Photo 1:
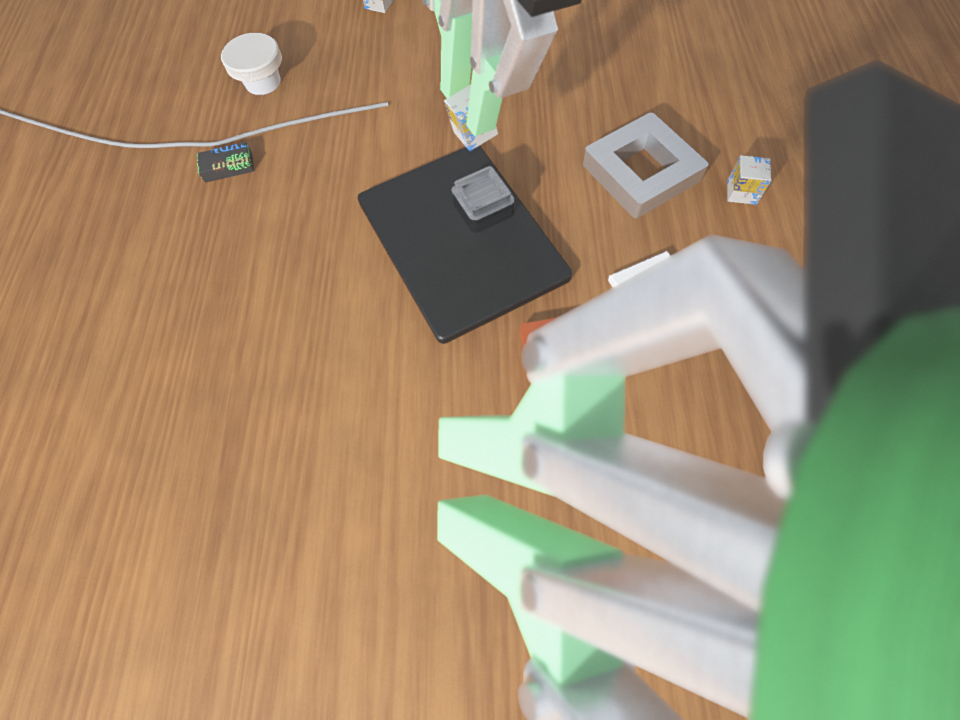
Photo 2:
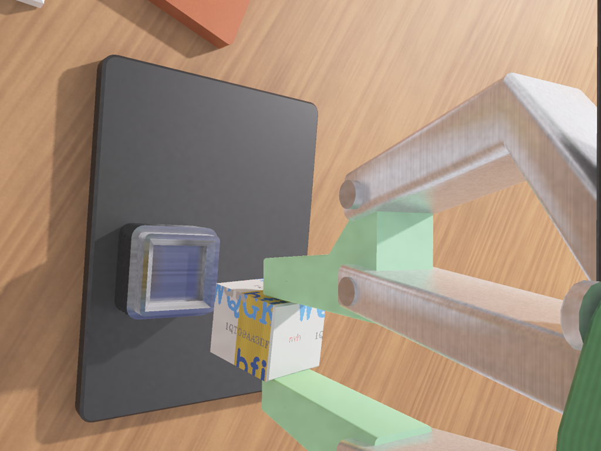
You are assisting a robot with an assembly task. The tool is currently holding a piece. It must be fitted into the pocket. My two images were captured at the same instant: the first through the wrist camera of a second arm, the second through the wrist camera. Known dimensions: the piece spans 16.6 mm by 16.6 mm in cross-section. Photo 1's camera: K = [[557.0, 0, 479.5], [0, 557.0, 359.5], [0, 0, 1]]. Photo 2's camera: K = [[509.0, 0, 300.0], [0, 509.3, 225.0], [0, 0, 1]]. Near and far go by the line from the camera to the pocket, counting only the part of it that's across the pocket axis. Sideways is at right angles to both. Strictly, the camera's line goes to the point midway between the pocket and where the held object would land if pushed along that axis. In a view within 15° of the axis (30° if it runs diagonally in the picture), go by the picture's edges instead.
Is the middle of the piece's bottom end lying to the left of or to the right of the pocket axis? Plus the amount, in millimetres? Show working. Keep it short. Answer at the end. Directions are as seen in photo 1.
Leading end at (475, 133), pocket at (482, 188)
Gap along the axis ≈ 35.1 mm
Pushed straight in, it lands at (478, 182)
Its miss has a component of 3.5 px to the left
Scale that way ≈ 1.78 px/mm
Offset = 3.5 / 1.78 = 2.0 mm
Answer: Left, 2.0 mm
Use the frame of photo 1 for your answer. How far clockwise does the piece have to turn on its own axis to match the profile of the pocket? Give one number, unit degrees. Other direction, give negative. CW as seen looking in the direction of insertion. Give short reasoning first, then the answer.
Across its leading end, its midline runs from (462, 141) to (489, 125)
Matched to the pocket, that would run from (462, 141) to (489, 126)
So it's rolled about 2° anticlockwise
Answer: 2
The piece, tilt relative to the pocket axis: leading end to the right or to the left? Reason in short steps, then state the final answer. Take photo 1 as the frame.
Leading end at (475, 133)
20 mm back along its center line: (467, 101)
If it were straight, that would be at (474, 100)
The difference has a component of 7.1 px to the left
At about 2.11 px/mm, that's 7.1 / 2.11 = 3.4 mm
Its tail end leans asin(3.4 / 20) = 10° that way, so its leading end points to the right
Answer: Right
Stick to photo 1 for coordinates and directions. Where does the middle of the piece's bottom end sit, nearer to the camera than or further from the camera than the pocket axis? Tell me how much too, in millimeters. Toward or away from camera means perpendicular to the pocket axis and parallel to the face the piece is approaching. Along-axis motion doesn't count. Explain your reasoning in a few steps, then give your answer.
Photo 1: leading end at (475, 133), pocket at (482, 188)
Photo 2: leading end at (239, 312), pocket at (181, 274)
Let g be the gap along the axis, d the offset away from photo 1's camera, and s the offset to the right in photo 1
s ≈ -1.9 mm
In photo 1 it looks 26.3 mm out along the axis: 0.66 g + 0.75 d = 26.3
In photo 2 it looks 4.2 mm across the axis (down is positive): 0.99 d - 0.14 s = 4.2
Solving: g = 35.3 mm, d = 4.0 mm
Answer: Further, 4.0 mm
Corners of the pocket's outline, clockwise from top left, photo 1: (461, 183), (488, 171), (503, 192), (476, 204)
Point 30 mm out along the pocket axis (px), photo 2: (230, 291)
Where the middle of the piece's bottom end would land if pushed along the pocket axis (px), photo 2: (180, 289)
